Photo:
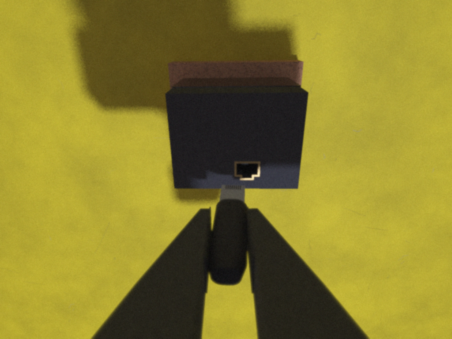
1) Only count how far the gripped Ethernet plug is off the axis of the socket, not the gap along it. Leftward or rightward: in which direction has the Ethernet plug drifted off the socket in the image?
Leftward
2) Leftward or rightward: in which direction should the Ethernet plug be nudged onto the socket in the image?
Rightward
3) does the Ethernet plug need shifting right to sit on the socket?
yes
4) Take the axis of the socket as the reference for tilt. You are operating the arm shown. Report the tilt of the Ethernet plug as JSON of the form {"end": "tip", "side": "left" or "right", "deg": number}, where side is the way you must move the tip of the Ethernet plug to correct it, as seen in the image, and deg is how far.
{"end": "tip", "side": "left", "deg": 3.5}
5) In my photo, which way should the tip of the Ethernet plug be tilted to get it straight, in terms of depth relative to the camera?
Away from the camera
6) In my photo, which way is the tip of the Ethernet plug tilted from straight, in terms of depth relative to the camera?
Toward the camera
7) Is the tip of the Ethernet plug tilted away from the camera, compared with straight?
No
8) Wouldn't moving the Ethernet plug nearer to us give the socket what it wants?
Yes
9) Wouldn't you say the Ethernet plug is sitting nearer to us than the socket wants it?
No
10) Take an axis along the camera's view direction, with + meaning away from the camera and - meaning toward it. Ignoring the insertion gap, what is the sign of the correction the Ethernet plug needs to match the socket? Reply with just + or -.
-
